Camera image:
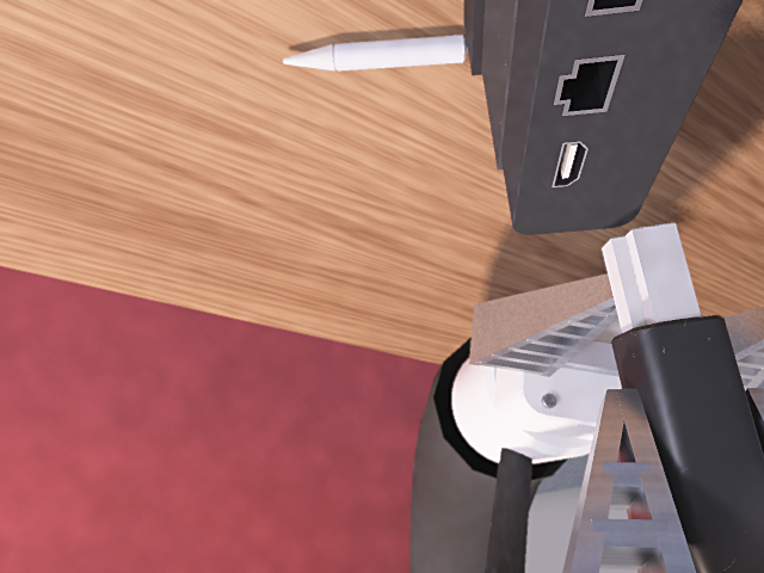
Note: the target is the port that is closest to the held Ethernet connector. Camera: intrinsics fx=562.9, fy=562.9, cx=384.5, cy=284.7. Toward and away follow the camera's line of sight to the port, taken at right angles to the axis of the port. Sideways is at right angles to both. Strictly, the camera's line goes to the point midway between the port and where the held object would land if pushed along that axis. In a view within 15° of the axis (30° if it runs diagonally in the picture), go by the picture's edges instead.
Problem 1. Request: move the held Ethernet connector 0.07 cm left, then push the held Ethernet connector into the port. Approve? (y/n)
No. Tilt the held Ethernet connector's tail end 15 deg to the near side, pivoting on its tip. Then make that move, and guide it straight in.
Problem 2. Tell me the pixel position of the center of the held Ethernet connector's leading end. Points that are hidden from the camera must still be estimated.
(639, 237)
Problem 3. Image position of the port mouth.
(591, 87)
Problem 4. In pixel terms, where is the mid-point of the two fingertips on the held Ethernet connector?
(686, 397)
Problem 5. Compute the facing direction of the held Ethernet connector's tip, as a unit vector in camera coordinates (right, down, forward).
[-0.13, -0.96, 0.25]
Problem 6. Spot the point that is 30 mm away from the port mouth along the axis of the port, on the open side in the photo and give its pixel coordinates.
(628, 214)
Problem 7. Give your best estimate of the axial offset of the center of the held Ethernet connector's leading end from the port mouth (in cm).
3.46 cm
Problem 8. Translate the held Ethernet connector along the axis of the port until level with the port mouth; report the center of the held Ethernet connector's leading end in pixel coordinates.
(595, 86)
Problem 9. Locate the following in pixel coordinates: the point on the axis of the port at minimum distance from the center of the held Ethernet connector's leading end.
(635, 237)
